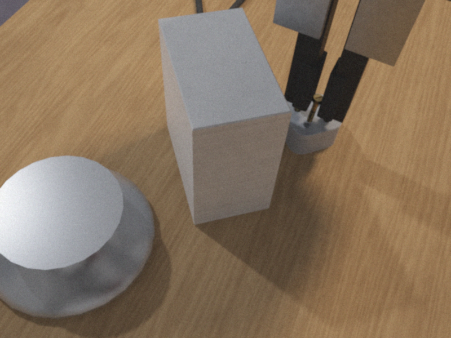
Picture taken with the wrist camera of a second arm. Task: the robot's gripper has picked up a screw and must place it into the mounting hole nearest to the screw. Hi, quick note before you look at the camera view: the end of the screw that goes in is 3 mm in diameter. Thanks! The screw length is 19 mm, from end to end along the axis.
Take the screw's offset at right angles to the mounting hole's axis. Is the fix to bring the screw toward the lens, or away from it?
Toward the lens, 3 mm.
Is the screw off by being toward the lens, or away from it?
Away from the lens, 3 mm.
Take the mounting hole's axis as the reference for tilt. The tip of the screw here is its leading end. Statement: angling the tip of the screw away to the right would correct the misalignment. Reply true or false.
true
